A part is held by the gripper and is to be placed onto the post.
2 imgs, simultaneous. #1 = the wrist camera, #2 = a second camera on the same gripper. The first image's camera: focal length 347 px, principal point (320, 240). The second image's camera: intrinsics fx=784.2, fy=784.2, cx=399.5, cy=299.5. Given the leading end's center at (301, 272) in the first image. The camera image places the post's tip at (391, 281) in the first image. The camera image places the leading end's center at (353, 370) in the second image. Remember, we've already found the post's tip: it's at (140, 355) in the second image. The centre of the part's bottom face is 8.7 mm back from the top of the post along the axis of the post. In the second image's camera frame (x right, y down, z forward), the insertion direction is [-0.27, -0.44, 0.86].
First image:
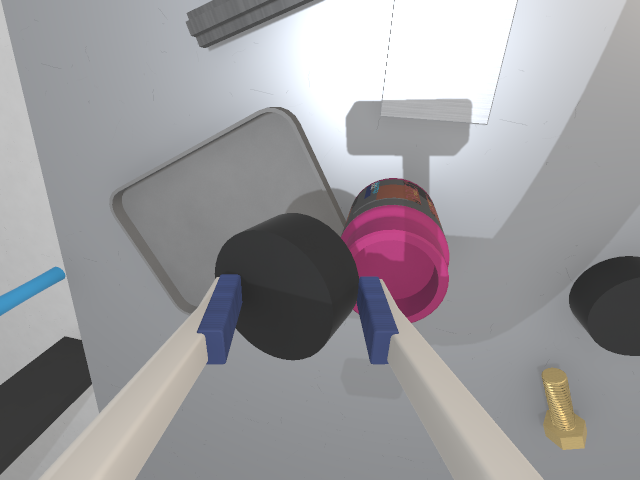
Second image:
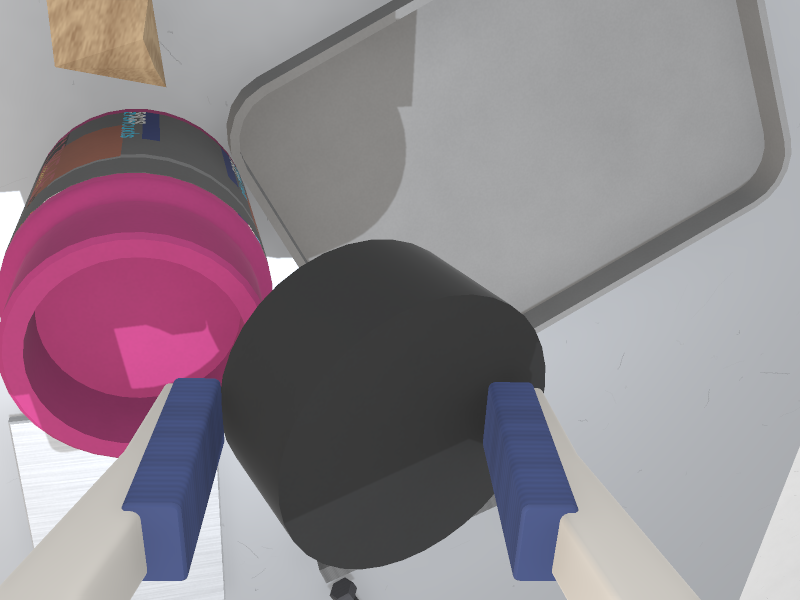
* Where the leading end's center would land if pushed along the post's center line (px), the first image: (305, 264)

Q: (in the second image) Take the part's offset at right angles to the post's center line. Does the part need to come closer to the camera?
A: Yes.

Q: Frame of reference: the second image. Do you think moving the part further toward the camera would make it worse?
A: No
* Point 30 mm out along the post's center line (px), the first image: (391, 319)
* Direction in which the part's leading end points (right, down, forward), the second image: [-0.54, -0.42, 0.73]

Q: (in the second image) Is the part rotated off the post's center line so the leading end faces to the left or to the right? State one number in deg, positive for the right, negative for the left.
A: -17

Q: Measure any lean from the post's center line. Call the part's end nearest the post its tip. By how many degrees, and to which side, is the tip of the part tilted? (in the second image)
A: 17° to the left
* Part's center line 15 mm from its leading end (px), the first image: (283, 286)

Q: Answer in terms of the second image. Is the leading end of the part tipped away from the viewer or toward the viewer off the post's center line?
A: Toward

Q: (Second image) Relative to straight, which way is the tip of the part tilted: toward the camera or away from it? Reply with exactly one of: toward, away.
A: toward

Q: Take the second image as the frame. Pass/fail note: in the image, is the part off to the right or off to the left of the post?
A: Off to the right
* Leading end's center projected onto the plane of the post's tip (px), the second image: (344, 349)
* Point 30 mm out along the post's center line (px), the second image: (137, 445)
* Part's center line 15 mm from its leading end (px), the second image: (392, 407)
